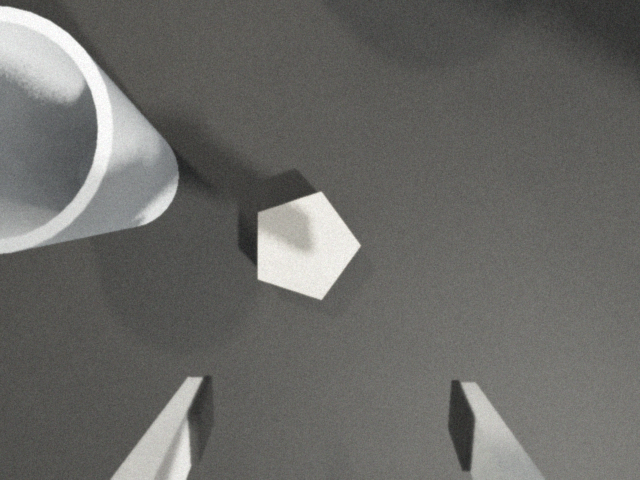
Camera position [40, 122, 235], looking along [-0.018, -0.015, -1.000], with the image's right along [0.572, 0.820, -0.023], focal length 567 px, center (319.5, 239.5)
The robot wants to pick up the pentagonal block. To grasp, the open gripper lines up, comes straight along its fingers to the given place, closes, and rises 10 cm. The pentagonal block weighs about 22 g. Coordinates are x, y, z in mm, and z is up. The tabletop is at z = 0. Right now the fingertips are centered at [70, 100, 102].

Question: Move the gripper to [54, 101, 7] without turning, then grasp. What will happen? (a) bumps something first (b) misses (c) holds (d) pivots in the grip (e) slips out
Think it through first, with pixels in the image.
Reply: Open fingertips: [242, 300] and [379, 302]
Their height above the table: 7 mm
Way in: clear.
The fingers overlap it by 14 mm from their tips.
They meet a corner or a slope.
That's too steep for friction to hold.
Answer: e

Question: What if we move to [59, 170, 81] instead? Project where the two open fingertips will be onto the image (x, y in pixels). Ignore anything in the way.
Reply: [418, 199] and [623, 201]

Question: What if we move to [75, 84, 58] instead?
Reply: [210, 405] and [386, 408]
